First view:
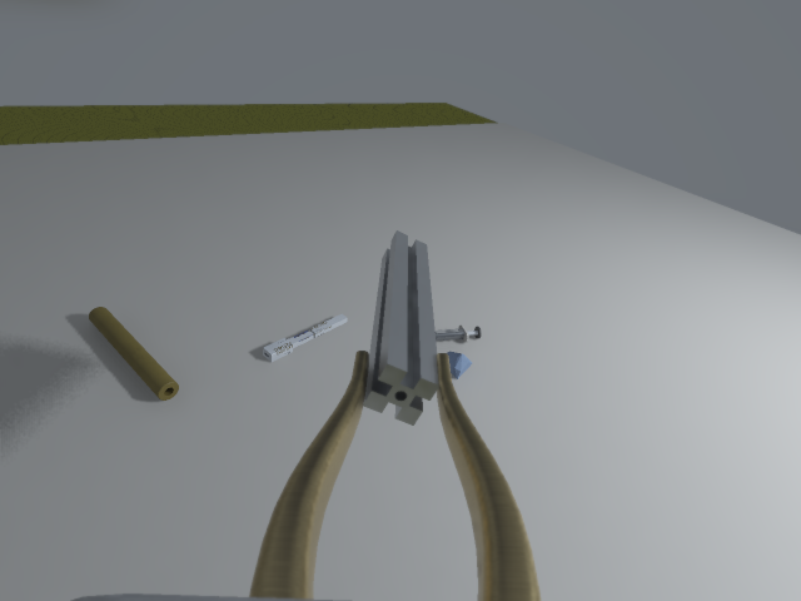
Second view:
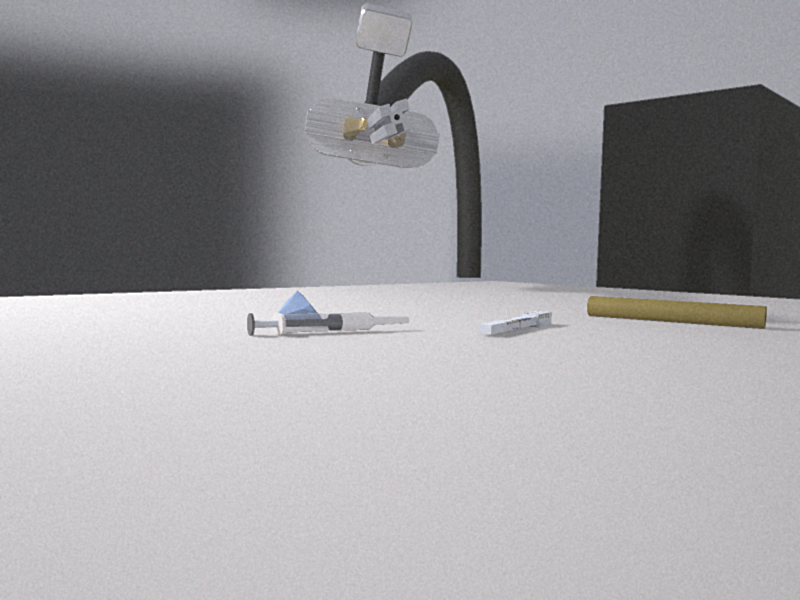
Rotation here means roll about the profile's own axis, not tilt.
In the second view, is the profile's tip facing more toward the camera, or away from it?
Toward

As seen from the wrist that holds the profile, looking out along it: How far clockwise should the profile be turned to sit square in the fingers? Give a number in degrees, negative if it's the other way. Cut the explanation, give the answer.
-25

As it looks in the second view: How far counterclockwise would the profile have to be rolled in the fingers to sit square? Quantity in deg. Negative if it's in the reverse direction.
-25

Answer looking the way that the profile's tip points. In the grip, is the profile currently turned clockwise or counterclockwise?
Clockwise
